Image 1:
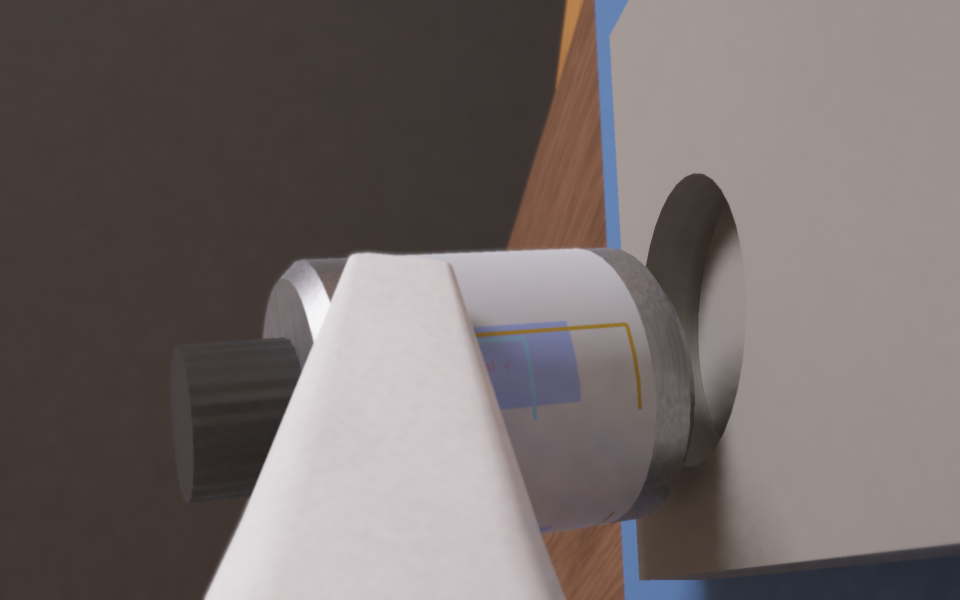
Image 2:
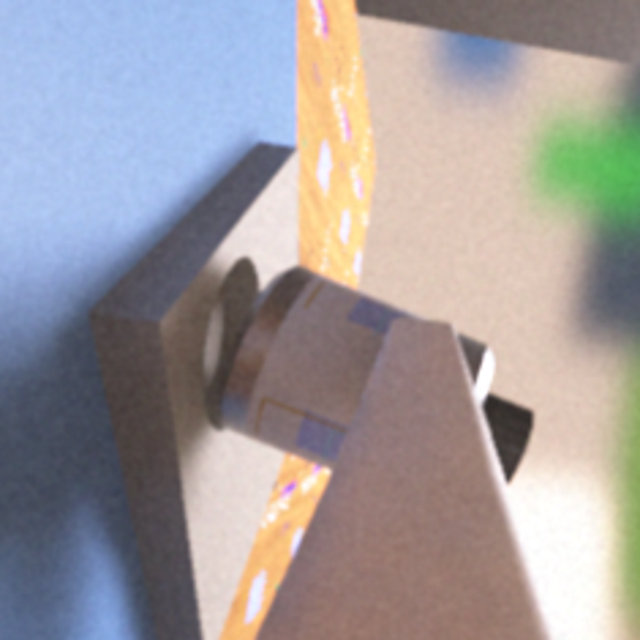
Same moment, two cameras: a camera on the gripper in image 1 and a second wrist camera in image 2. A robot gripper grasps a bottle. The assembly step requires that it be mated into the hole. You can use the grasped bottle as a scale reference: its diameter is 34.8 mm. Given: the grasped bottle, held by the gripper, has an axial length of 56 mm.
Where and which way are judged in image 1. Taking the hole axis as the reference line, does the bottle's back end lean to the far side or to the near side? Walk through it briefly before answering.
If it were straight, the bottle would be seen about 73° from end-on
It's seen about 59° from end-on
Its back end leans 73 - 59 = 14° to the near side, so its leading end points to the far side
Answer: near side
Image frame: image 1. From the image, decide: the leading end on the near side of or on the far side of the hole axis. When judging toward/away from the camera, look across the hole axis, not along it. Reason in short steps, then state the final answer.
Image 1: leading end at (625,381), hole at (686,319)
Image 2: leading end at (257,342), hole at (236,343)
Let g be the gap along the axis, d the offset away from image 1's camera, and s the offset downward in image 1
s ≈ 8.2 mm
In image 1 it looks 7.4 mm out along the axis: 0.94 g + 0.35 d - 0.01 s = 7.4
In image 2 it looks -0.7 mm across the axis (down is positive): -0.93 d + 0.37 s = -0.7
Solving: g = 6.5 mm, d = 4.0 mm
Answer: far side
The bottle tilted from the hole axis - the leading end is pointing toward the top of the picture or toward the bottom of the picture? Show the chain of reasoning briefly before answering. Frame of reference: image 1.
Leading end at (625,381)
50 mm back along its center line: (237,418)
If it were straight, that would be at (231,371)
The difference has a component of 41.7 px toward the bottom of the picture
At about 8.59 px/mm, that's 41.7 / 8.59 = 4.9 mm
Its back end leans asin(4.9 / 50) = 6° that way, so its leading end points toward the top of the picture
Answer: up
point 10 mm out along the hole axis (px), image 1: (610,316)
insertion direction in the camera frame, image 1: [0.99, 0.04, 0.15]
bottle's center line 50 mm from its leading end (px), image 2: (489,438)
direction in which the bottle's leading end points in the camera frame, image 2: [-0.92, -0.39, -0.06]
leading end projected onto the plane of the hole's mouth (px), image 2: (223,338)
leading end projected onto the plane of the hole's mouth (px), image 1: (673,382)
